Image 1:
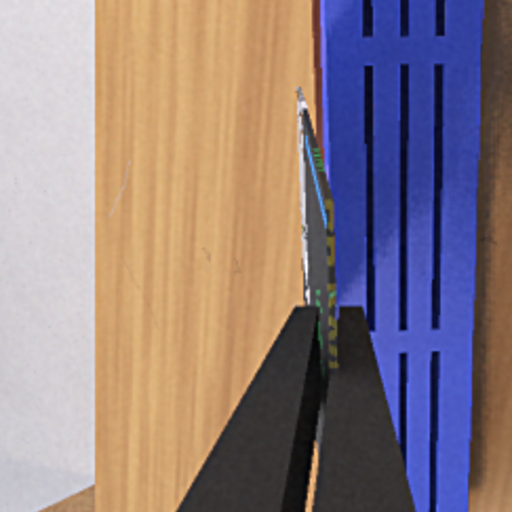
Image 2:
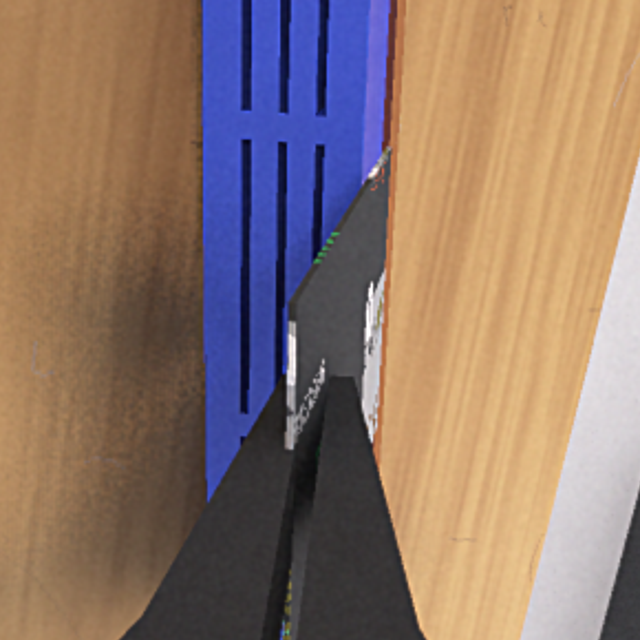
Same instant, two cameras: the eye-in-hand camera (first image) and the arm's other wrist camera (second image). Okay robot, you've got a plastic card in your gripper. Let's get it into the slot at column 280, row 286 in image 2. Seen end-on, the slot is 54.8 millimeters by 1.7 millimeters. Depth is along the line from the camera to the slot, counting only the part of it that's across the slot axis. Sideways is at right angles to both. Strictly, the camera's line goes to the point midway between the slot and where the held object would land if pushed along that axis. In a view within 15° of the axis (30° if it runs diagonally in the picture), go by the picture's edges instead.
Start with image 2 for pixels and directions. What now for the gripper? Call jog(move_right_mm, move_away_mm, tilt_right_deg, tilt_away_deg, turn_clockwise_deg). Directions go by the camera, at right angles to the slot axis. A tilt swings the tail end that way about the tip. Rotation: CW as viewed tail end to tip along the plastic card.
jog(-18.1, 9.4, 2, -2, 0)
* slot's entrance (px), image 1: [403, 204]
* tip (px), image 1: [303, 228]
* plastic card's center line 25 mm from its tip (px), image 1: [310, 266]
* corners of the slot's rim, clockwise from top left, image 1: [399, 68], [408, 68], [407, 327], [399, 327]
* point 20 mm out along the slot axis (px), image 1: [413, 233]
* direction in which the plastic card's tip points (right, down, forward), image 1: [-0.12, -0.37, 0.92]
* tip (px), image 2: [381, 293]
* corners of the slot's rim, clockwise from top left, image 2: [278, 145], [287, 146], [281, 414], [273, 413]
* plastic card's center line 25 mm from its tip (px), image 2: [362, 340]
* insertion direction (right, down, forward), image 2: [0.08, -0.39, 0.92]
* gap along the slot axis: 7.2 mm
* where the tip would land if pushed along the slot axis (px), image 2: [384, 282]
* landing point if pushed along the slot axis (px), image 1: [303, 217]

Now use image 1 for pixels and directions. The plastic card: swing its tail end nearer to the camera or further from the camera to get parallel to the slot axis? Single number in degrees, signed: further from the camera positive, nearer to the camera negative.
1
